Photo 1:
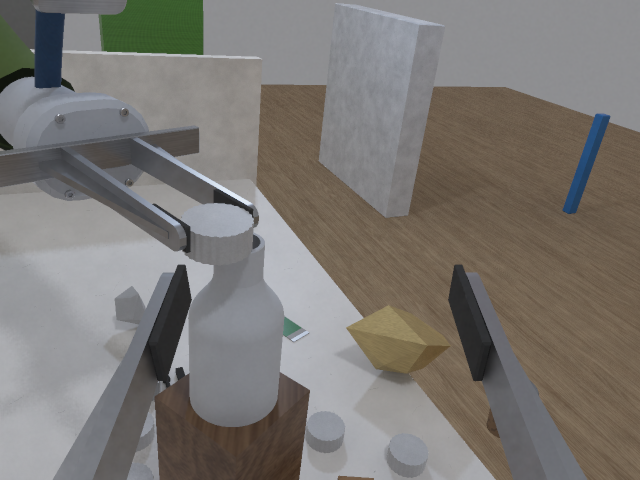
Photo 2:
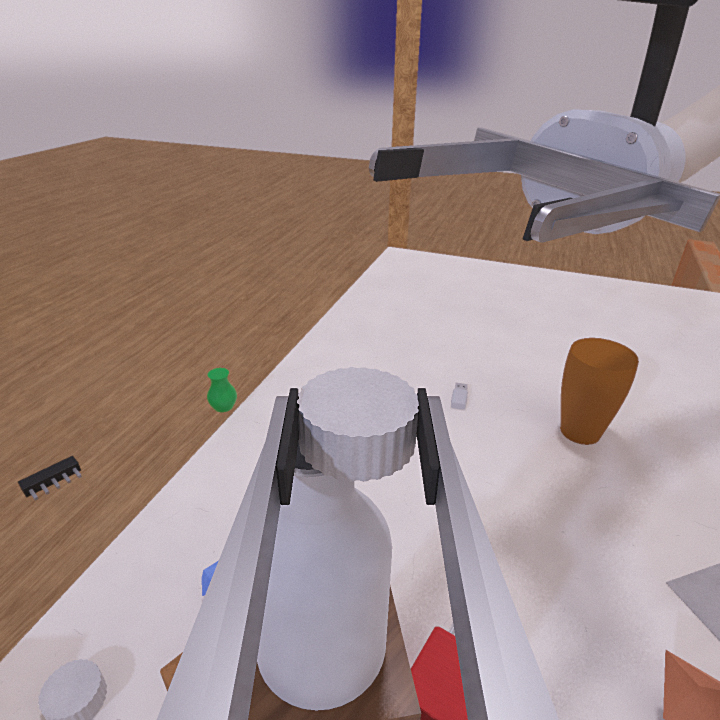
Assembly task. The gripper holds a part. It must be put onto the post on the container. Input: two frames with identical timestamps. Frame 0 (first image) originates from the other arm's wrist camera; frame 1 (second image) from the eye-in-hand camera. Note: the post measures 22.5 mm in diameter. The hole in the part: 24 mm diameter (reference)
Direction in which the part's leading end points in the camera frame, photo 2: [-0.02, 0.86, 0.51]
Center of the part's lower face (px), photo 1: (217, 246)
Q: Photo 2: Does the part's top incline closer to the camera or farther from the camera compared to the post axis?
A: Farther
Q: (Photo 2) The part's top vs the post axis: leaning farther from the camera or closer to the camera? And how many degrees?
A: 2° farther
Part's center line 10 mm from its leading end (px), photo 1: (217, 225)
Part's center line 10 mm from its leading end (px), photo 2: (358, 408)
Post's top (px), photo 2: (310, 444)
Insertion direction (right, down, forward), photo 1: [-0.10, 0.88, 0.46]
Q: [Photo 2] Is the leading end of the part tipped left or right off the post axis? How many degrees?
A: 1° left
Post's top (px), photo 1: (239, 241)
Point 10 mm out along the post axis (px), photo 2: (309, 413)
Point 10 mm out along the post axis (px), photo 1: (240, 220)
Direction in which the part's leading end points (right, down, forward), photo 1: [-0.11, 0.86, 0.50]
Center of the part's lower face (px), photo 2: (357, 440)
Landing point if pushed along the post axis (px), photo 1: (217, 248)
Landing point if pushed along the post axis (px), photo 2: (357, 444)
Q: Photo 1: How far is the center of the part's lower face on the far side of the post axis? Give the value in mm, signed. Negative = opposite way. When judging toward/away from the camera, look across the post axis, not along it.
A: -7.1
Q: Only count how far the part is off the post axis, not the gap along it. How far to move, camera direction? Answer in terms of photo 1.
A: 7.1 mm away from the camera.
